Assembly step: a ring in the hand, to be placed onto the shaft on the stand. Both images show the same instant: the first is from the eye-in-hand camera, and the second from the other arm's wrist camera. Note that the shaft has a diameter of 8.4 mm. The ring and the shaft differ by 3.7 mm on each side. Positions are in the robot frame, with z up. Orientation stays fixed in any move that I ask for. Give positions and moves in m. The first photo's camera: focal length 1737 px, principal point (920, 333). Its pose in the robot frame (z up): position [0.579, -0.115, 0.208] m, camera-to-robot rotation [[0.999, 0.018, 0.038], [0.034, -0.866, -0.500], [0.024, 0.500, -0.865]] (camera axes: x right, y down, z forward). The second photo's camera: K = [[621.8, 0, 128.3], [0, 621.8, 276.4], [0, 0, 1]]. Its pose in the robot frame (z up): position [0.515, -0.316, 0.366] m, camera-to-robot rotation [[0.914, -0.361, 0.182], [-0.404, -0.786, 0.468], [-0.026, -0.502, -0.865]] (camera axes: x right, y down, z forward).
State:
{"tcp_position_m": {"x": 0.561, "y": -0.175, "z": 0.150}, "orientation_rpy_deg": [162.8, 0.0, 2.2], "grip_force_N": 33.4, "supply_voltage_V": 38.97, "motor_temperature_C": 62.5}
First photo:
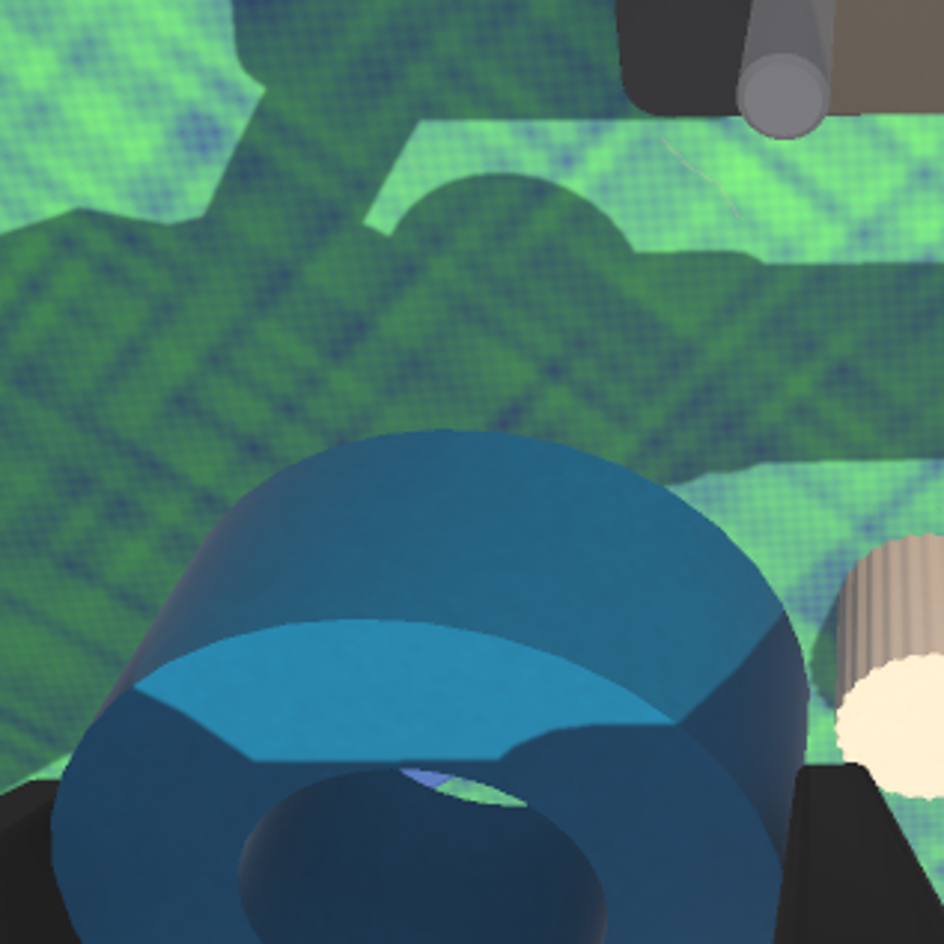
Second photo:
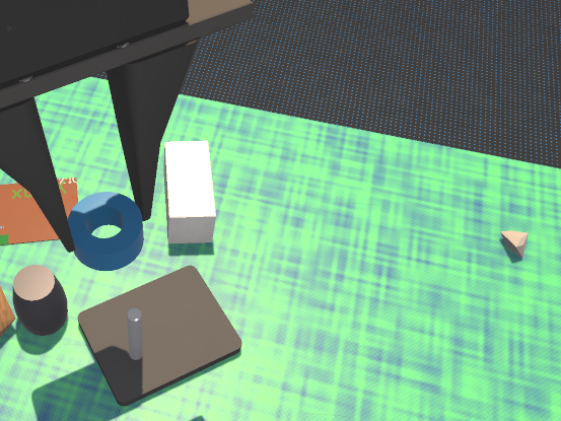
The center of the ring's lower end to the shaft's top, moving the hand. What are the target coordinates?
{"x": 0.572, "y": -0.176, "z": 0.072}

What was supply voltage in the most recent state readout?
38.97 V

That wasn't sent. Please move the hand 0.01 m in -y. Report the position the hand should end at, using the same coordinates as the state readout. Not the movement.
{"x": 0.561, "y": -0.185, "z": 0.150}
